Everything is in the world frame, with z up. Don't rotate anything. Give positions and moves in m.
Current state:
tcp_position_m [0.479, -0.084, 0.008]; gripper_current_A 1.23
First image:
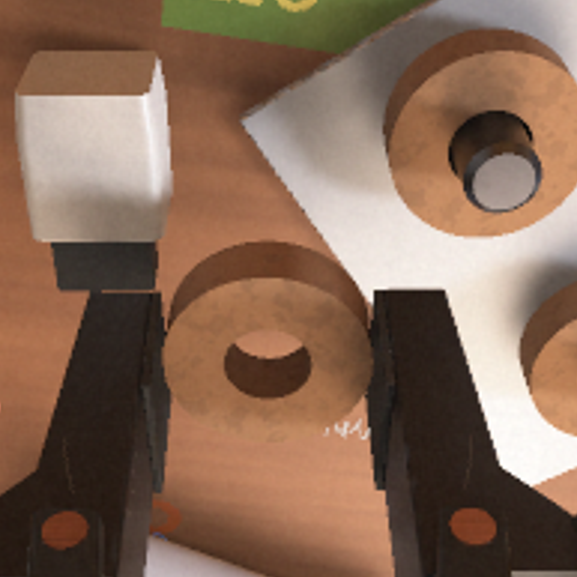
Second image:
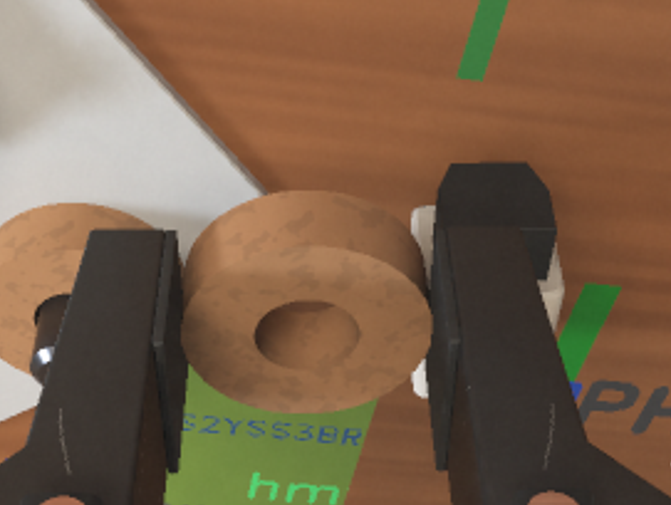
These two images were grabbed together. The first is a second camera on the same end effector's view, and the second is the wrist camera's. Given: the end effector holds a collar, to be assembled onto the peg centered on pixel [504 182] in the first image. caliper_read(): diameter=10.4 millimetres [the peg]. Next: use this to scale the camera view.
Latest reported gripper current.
1.23 A
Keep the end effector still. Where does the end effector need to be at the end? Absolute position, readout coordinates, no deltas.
[0.479, -0.084, 0.008]
